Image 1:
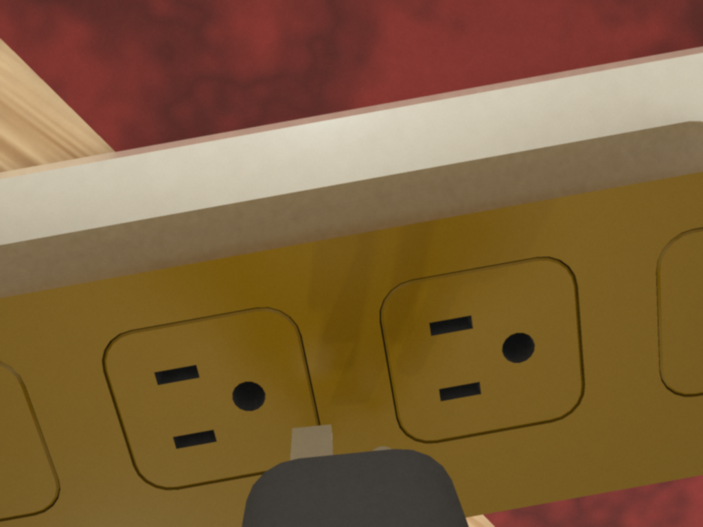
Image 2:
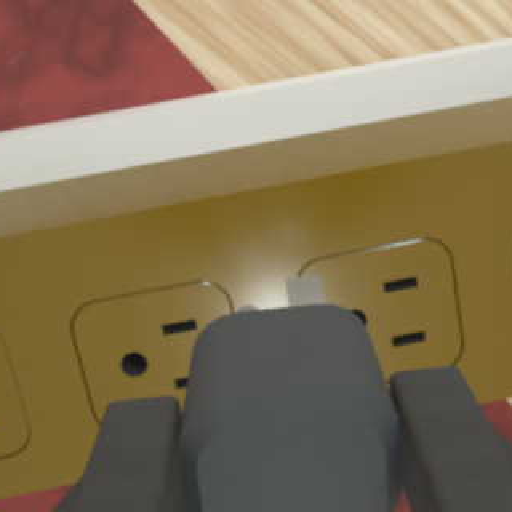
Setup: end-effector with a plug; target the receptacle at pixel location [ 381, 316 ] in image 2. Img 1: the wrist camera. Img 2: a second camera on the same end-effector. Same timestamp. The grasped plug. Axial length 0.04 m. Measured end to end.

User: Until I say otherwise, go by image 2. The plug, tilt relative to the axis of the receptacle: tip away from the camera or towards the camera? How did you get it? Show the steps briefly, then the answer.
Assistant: Tip at (278,311)
30 mm back along its center line: (288,426)
If it were straight, that would be at (288,415)
The difference has a component of 11.3 px away from the camera
At about 6.31 px/mm, that's 11.3 / 6.31 = 1.8 mm
Its tail end leans asin(1.8 / 30) = 3° that way, so its tip points towards the camera
So: towards

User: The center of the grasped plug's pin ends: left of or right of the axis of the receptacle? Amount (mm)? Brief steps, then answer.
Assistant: Tip at (278,311), receptacle at (381,316)
Gap along the axis ≈ 8.8 mm
Pushed straight in, it lands at (276,290)
Its miss has a component of 93.6 px left
Scale that way ≈ 4.75 px/mm
Offset = 93.6 / 4.75 = 19.7 mm
So: 19.7 mm left

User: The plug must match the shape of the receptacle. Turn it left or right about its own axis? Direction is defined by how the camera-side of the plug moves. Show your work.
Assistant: Across its tip, its midline runs from (235,315) to (320,307)
Matched to the receptacle, that would run from (236,319) to (319,303)
So it's rolled about 5° right
So: left

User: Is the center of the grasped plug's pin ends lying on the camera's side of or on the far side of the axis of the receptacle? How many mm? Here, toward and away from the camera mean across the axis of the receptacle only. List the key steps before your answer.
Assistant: Image 2: tip at (278,311), receptacle at (381,316)
Image 1: tip at (346,461), receptacle at (215,402)
Let g be the gap along the axis, d the offset away from image 2's camera, and s the offset to the right in image 2
s ≈ -19.7 mm
In image 2 it looks -8.5 mm out along the axis: 0.51 g + 0.85 d + 0.13 s = -8.5
In image 1 it looks 4.0 mm out along the axis: 0.5 g - 0.73 d + 0.47 s = 4.0
Solving: g = 8.7 mm, d = -12.2 mm
So: 12.2 mm to the camera's side

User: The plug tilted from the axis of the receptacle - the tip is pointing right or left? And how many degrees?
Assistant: 1 degree right
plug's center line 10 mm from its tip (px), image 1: (350,496)
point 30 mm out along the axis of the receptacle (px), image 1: (182,517)
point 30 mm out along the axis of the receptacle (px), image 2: (423,409)
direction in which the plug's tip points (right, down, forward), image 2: [-0.05, -0.23, 0.97]
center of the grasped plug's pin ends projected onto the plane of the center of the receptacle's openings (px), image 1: (344,432)
